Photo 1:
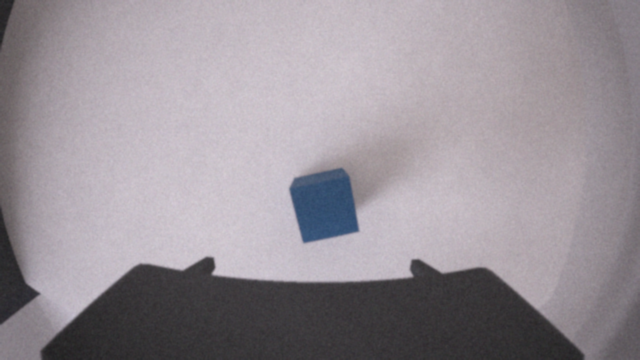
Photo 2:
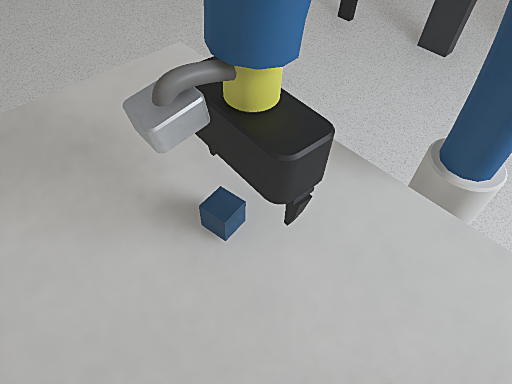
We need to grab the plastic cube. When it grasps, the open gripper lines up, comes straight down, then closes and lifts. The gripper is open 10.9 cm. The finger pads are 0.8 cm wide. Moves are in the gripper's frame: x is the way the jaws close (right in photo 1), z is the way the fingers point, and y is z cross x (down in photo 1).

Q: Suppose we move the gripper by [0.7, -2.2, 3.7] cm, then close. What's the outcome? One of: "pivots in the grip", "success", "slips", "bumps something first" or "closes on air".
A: success

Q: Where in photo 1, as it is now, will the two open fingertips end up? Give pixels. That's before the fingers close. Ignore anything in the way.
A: [241, 206] and [404, 207]

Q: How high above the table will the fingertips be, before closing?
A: 1.0 cm

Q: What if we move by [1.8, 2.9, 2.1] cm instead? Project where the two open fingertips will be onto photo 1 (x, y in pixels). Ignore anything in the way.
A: [257, 286] and [415, 282]
